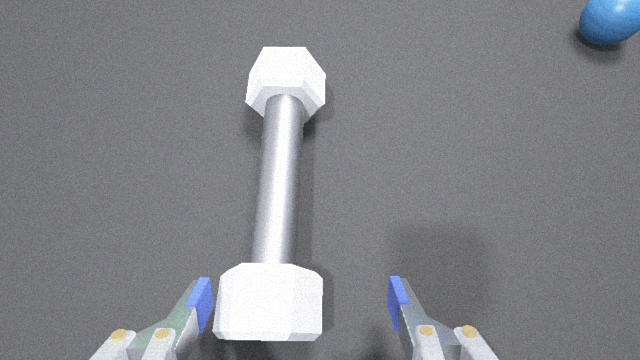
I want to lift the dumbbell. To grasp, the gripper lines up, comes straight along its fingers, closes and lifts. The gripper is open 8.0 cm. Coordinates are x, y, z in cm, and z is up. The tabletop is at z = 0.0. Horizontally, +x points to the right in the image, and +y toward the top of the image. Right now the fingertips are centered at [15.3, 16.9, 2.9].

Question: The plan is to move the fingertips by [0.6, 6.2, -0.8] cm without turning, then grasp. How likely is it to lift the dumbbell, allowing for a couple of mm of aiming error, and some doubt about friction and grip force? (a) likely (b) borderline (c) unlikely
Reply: a

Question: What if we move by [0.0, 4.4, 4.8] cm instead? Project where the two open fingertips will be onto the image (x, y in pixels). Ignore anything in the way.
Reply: [191, 155] and [401, 154]

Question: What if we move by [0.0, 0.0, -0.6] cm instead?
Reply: [215, 293] and [385, 291]

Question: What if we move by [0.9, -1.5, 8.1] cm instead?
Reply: [135, 321] and [512, 317]

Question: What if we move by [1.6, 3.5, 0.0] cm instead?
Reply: [252, 218] and [412, 217]

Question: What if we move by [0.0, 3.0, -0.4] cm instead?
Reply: [222, 229] and [380, 228]

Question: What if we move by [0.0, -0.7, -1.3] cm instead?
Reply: [217, 309] and [383, 308]

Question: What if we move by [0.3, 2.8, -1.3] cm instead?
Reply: [232, 239] and [384, 238]
